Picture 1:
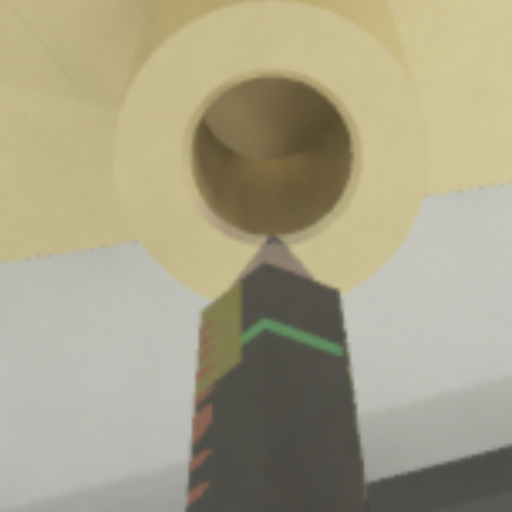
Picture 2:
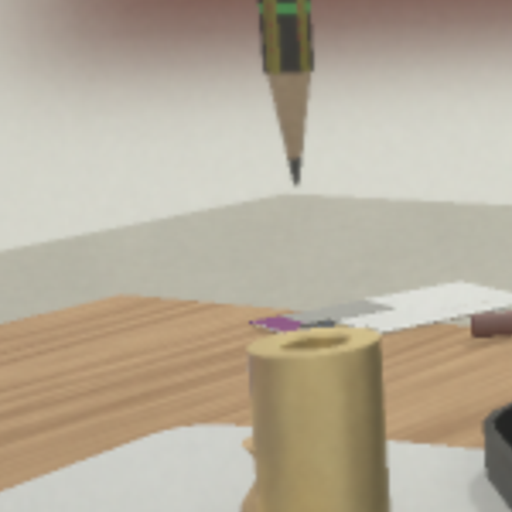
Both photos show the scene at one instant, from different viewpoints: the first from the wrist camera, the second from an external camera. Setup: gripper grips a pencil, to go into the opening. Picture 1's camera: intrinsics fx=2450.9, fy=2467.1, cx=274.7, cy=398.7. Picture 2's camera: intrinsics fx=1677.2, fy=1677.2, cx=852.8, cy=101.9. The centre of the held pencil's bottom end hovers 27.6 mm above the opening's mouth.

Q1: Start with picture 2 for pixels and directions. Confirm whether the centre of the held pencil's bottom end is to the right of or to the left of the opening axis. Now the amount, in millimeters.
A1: Left, 1.3 mm

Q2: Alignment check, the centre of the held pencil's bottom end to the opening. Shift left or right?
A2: Right

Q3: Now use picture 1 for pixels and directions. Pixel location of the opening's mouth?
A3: (271, 159)

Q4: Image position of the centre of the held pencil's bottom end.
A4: (273, 242)

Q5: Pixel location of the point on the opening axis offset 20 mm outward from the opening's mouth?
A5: (274, 231)

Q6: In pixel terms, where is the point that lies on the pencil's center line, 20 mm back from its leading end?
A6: (276, 341)

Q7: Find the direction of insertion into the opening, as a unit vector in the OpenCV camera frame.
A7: [-0.01, -0.32, 0.95]

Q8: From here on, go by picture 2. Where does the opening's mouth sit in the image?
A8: (314, 341)

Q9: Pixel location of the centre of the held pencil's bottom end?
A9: (296, 185)

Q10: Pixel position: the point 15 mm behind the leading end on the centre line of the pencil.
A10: (290, 99)

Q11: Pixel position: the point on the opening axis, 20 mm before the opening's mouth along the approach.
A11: (307, 228)

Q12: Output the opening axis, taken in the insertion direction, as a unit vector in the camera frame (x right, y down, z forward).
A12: [0.03, 0.99, 0.10]

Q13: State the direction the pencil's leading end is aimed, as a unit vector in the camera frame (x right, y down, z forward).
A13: [0.03, 0.99, 0.10]

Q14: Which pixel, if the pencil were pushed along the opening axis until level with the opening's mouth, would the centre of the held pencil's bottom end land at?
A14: (306, 342)

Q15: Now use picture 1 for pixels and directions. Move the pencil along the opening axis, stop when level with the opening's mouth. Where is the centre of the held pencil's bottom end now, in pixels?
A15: (270, 140)

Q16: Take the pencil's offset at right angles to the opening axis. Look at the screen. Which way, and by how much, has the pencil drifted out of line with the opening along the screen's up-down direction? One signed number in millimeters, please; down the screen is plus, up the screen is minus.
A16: -1.3 mm

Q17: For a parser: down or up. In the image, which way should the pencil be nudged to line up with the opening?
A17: down
